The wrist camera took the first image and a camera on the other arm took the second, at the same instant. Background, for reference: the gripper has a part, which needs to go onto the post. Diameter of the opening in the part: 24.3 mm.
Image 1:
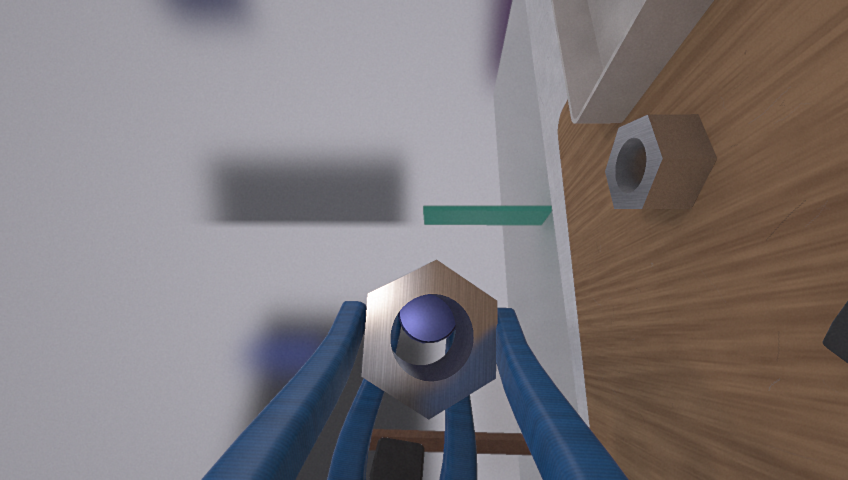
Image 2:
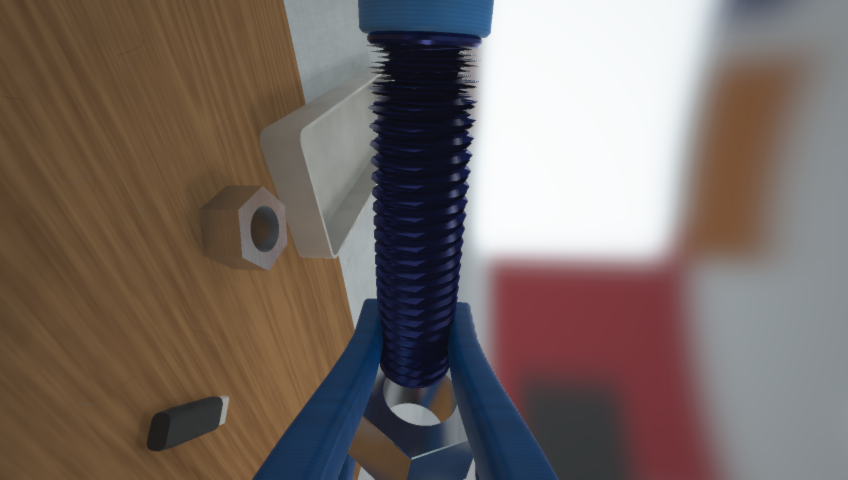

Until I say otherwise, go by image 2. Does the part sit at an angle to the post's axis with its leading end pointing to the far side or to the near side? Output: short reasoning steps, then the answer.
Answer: Leading end at (420, 391)
20 mm back along its center line: (411, 432)
If it were straight, that would be at (419, 429)
The difference has a component of 4.4 px to the near side
At about 2.8 px/mm, that's 4.4 / 2.8 = 1.6 mm
Its back end leans asin(1.6 / 20) = 5° that way, so its leading end points to the far side
=> far side
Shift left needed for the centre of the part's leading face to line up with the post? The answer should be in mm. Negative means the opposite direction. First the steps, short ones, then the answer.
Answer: Leading end at (420, 391), post at (415, 359)
Gap along the axis ≈ 6.8 mm
Pushed straight on, it lands at (421, 376)
Its miss has a component of 6.5 px right
Scale that way ≈ 3.11 px/mm
Offset = 6.5 / 3.11 = 2.1 mm
=> 2.1
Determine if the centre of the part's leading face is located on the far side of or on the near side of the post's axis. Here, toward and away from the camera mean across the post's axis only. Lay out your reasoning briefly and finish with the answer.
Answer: Leading end at (420, 391), post at (415, 359)
Gap along the axis ≈ 6.8 mm
Pushed straight on, it lands at (421, 376)
Its miss has a component of 16.8 px to the near side
Scale that way ≈ 2.52 px/mm
Offset = 16.8 / 2.52 = 6.7 mm
=> near side
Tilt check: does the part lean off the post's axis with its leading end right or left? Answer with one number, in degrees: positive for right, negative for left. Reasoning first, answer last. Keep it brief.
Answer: Leading end at (420, 391)
20 mm back along its center line: (411, 432)
If it were straight, that would be at (419, 429)
The difference has a component of 7.8 px left
At about 2.87 px/mm, that's 7.8 / 2.87 = 2.7 mm
Its back end leans asin(2.7 / 20) = 8° that way, so its leading end points right
=> 8
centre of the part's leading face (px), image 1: (421, 328)
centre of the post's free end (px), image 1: (429, 310)
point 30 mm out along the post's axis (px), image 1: (435, 306)
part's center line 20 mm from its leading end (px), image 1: (432, 336)
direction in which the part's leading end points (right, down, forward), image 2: [0.17, -0.90, -0.40]
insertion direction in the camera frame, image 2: [0.03, -0.88, -0.48]
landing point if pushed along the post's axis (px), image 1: (420, 328)
